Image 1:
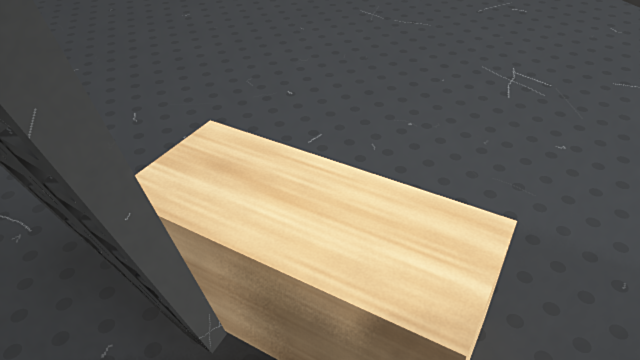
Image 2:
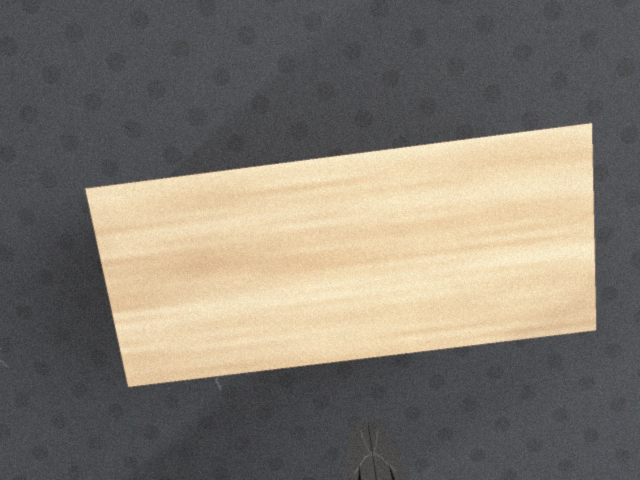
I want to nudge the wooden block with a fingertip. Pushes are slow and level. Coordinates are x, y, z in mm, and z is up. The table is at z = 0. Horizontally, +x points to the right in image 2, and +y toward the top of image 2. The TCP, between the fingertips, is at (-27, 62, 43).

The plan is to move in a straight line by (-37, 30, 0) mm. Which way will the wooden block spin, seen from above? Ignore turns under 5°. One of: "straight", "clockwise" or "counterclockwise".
clockwise

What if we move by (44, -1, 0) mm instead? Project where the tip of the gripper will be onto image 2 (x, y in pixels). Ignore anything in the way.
(531, 430)

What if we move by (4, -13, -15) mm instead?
(372, 437)

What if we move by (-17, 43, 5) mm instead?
(299, 276)

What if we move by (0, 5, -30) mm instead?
(358, 360)
